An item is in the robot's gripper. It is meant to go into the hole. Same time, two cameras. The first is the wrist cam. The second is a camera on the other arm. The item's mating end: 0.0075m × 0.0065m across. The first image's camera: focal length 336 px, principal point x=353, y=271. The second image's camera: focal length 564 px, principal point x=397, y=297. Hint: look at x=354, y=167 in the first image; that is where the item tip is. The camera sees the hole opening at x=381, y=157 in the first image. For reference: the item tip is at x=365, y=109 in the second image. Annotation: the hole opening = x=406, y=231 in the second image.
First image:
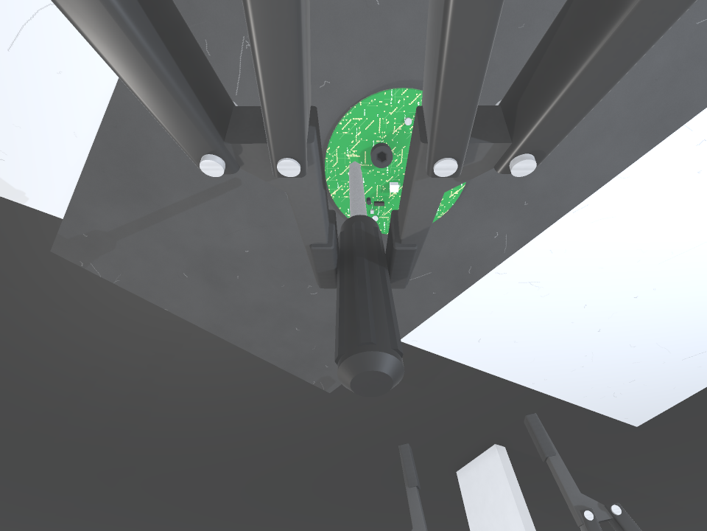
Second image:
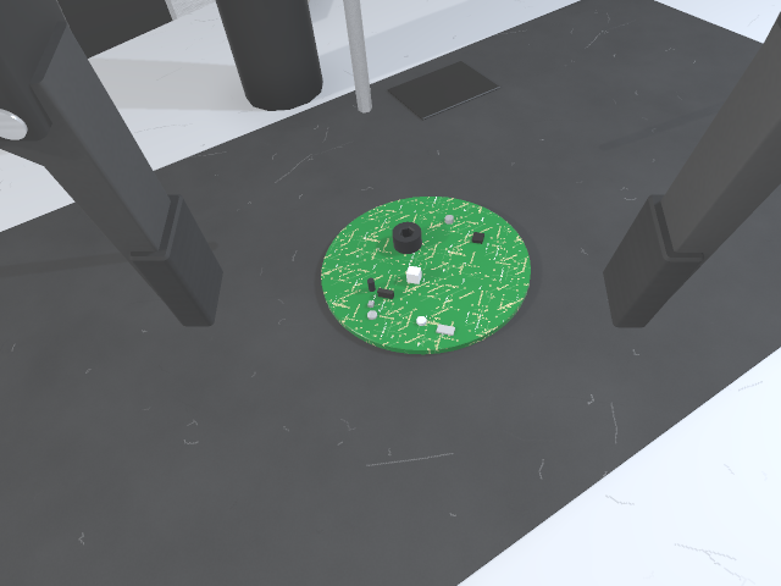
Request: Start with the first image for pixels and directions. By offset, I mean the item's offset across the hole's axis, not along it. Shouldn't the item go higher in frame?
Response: No

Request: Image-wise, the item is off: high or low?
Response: High

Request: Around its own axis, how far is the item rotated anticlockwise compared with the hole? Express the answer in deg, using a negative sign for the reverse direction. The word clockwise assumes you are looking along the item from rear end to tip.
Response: 0

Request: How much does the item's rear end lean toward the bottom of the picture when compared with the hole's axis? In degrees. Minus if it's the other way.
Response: 1

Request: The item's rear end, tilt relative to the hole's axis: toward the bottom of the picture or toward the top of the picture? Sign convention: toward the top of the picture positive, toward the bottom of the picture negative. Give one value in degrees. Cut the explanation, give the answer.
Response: -1
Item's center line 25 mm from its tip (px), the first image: x=356, y=182
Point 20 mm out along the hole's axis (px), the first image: x=383, y=165
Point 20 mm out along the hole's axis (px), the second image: x=404, y=205
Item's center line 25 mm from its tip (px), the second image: x=359, y=64
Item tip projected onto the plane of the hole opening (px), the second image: x=379, y=210
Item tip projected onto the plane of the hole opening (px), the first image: x=354, y=138
